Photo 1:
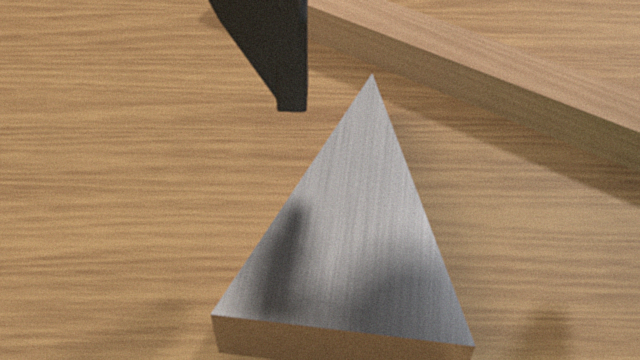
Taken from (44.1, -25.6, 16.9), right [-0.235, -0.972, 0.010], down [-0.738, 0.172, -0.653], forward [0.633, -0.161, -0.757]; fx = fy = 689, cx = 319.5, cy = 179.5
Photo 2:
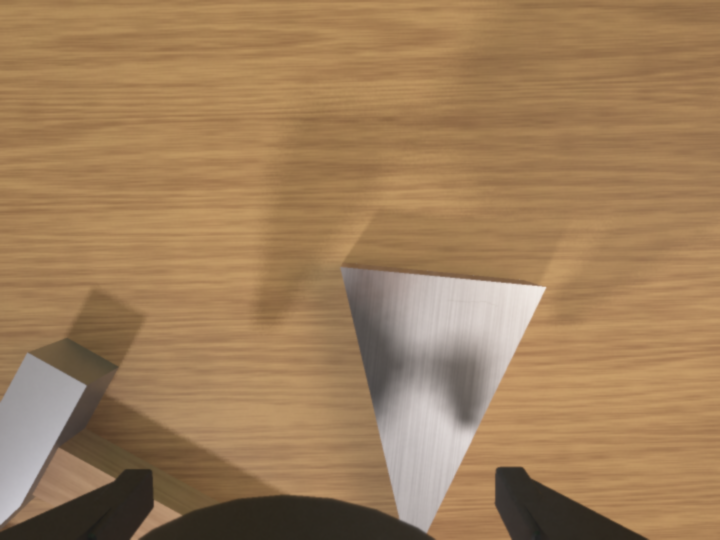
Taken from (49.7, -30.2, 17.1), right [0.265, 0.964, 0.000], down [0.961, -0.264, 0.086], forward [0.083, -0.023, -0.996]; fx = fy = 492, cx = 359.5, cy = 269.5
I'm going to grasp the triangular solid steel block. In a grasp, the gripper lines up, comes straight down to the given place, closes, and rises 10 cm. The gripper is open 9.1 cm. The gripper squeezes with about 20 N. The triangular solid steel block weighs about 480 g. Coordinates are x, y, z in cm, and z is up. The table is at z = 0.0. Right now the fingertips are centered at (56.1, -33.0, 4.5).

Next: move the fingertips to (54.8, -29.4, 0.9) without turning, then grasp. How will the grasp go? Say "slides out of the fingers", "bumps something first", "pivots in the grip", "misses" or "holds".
holds

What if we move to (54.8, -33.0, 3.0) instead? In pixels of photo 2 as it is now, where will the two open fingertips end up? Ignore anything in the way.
(161, 420) and (468, 418)

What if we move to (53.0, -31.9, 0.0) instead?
(210, 331) and (467, 330)

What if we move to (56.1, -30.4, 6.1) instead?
(229, 496) and (618, 494)

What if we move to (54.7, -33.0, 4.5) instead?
(137, 438) and (481, 436)
